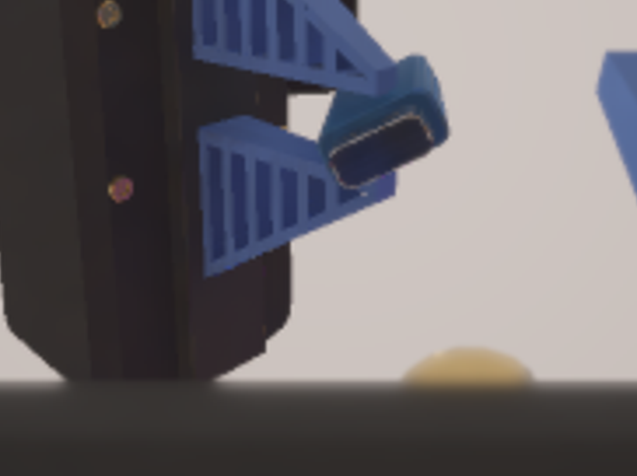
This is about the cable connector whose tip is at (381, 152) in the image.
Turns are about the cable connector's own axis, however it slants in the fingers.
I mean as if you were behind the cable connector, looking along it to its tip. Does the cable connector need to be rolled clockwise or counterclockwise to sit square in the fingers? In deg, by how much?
Counterclockwise, 27 deg
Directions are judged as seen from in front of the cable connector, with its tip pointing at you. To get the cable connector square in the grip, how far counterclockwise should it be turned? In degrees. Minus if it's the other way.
-27
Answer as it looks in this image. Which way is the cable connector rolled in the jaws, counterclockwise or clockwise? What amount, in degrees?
Counterclockwise, 27 deg
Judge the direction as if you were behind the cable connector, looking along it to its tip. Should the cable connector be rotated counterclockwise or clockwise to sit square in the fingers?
Counterclockwise
